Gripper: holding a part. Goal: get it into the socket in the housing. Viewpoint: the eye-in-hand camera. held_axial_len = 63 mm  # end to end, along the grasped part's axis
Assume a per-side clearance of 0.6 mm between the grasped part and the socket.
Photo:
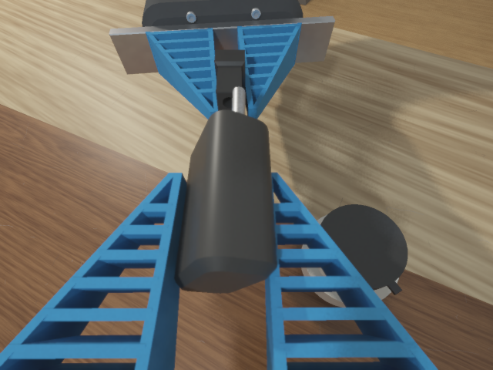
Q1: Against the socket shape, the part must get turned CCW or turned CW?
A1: CCW
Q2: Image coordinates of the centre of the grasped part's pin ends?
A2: (228, 109)
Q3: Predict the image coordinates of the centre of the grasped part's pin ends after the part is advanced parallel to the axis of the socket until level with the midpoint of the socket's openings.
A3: (229, 95)
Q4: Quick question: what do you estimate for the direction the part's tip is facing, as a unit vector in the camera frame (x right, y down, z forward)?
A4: [0.00, -0.85, 0.52]
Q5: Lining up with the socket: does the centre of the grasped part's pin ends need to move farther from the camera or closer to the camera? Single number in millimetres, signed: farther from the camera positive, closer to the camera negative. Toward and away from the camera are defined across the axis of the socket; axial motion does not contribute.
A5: +13
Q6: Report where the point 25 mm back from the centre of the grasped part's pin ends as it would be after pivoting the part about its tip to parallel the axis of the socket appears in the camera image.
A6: (226, 163)
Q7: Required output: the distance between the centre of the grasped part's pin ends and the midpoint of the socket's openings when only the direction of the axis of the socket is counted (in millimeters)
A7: 8
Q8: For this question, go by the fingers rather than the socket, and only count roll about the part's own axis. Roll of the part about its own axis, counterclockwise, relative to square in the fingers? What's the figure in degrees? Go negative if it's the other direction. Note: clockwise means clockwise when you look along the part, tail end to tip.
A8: -26
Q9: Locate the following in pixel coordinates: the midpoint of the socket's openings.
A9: (230, 119)
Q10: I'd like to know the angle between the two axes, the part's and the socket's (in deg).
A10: 0
